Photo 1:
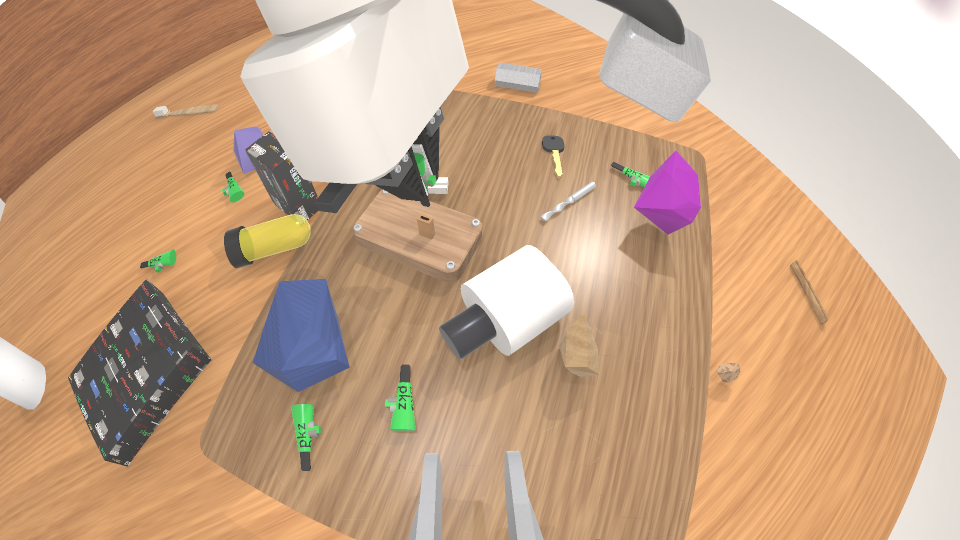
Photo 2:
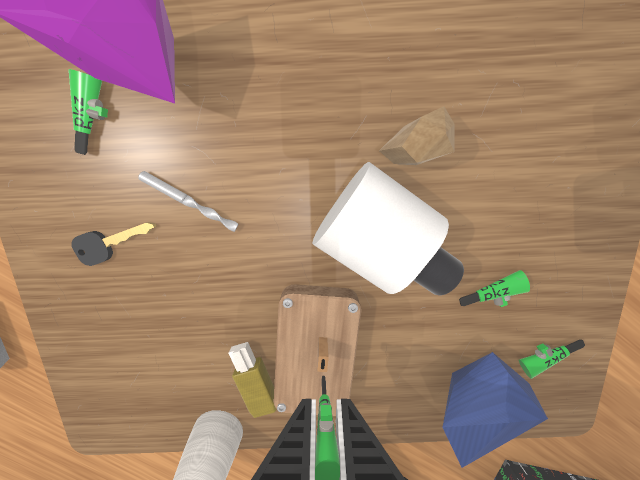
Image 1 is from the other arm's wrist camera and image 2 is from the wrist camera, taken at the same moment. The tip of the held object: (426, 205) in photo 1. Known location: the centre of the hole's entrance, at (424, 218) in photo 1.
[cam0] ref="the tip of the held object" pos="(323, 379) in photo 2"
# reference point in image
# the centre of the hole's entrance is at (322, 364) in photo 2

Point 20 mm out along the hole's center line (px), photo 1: (421, 198)
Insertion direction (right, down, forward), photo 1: [-0.01, 0.52, 0.85]
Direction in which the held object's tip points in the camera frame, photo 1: [0.10, 0.53, 0.84]
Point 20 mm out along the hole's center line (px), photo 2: (323, 393)
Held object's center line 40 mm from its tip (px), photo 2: (327, 473)
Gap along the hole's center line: 14 mm
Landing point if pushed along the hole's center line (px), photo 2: (323, 360)
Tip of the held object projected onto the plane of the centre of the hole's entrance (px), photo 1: (428, 219)

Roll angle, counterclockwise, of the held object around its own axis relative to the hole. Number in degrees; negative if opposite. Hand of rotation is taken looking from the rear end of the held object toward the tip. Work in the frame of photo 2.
+5

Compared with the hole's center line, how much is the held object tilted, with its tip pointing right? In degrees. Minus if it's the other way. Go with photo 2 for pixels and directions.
-1

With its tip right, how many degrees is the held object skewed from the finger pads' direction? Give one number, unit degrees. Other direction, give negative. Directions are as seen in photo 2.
-1

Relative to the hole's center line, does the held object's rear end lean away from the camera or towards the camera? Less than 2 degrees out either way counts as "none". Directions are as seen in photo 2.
Away

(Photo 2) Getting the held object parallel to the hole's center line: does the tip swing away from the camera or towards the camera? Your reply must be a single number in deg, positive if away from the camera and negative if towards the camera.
+6

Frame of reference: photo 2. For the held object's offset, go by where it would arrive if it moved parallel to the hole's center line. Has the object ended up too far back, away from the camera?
No

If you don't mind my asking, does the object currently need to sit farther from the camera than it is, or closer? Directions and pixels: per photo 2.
farther

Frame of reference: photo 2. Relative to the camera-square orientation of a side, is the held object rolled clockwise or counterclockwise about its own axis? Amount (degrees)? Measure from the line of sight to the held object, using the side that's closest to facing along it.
Clockwise, 2 degrees

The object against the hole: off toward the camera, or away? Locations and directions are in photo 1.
toward the camera
